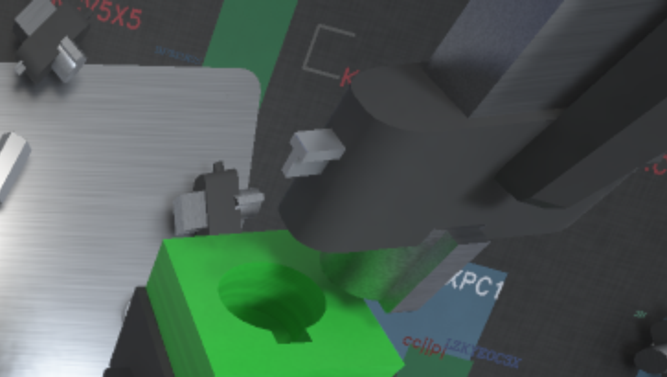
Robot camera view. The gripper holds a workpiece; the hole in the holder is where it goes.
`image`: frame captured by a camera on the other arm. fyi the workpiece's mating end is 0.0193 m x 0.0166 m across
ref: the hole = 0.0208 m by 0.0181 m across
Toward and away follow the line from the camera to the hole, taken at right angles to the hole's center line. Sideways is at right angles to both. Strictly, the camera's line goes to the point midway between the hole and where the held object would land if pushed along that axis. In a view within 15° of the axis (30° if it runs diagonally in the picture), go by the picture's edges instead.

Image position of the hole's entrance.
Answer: [270, 295]
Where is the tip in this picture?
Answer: [369, 267]
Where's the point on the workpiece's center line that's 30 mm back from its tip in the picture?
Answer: [529, 84]
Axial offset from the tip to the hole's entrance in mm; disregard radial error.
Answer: 4.6 mm
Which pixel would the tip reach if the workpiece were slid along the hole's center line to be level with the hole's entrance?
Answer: [353, 287]
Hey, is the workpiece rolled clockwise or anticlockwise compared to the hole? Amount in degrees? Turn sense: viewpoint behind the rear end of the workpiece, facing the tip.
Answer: Anticlockwise, 1.7°
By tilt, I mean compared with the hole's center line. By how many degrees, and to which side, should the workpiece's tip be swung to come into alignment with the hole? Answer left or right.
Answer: 1.7 degrees, right
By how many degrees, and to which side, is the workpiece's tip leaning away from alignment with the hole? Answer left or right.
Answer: 1.7 degrees, left
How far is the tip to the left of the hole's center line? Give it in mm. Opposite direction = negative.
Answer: -10.5
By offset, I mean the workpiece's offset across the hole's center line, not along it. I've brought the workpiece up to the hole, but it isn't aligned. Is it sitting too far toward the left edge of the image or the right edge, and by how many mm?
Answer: The right edge, 10.5 mm
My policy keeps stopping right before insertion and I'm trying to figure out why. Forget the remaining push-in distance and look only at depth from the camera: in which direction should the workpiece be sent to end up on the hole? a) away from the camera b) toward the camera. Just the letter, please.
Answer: b
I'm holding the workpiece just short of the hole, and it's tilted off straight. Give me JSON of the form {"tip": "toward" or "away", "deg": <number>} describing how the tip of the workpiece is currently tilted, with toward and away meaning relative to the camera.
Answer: {"tip": "away", "deg": 1.9}
